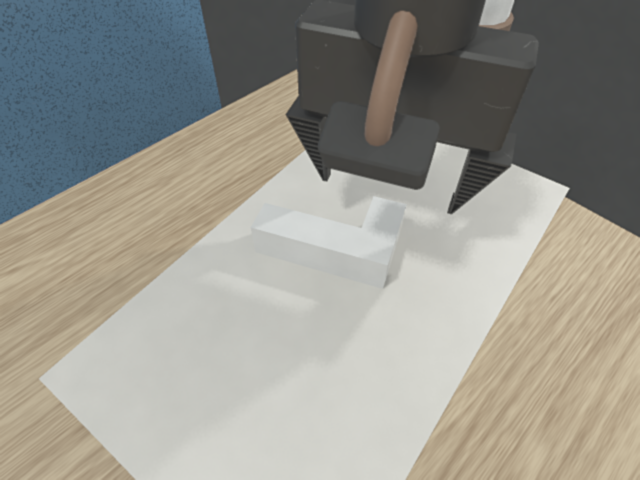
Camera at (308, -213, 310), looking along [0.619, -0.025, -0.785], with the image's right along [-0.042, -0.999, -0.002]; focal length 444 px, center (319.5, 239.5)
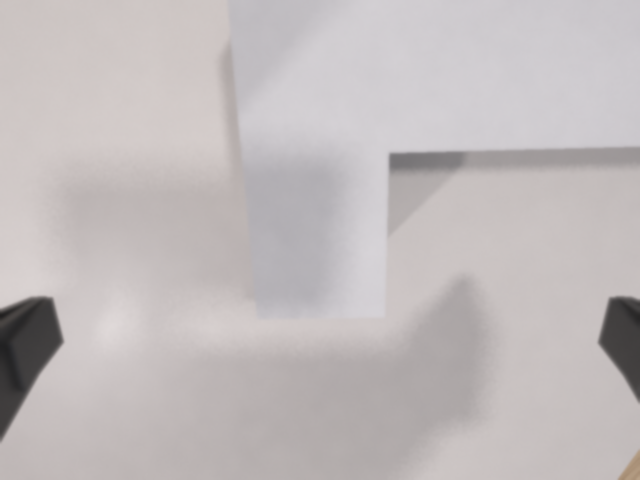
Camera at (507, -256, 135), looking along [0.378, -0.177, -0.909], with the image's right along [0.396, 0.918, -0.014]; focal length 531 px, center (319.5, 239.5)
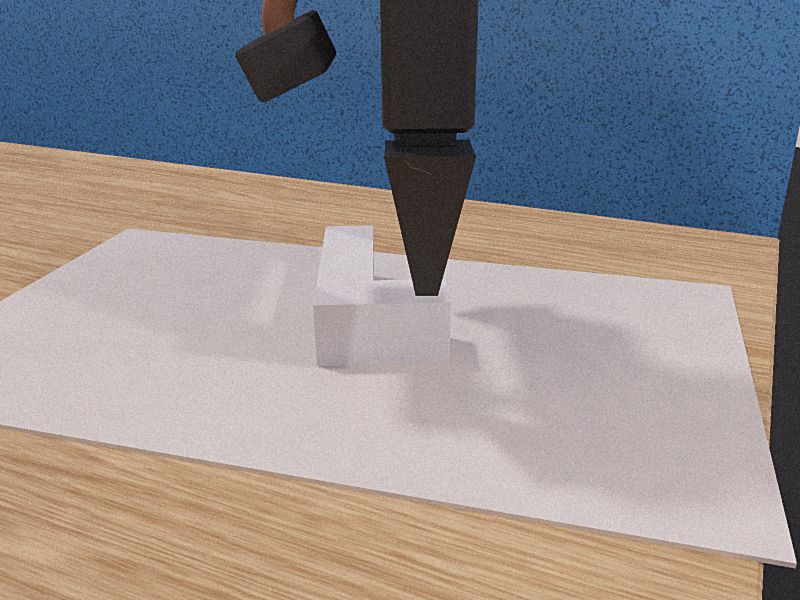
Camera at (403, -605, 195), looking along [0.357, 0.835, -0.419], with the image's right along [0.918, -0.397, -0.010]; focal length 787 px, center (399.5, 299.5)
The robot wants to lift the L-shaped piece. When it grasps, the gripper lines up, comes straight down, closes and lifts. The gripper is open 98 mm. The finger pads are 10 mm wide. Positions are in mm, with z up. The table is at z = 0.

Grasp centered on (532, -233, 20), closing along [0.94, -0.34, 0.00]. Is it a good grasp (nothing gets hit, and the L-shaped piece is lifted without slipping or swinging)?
Yes.
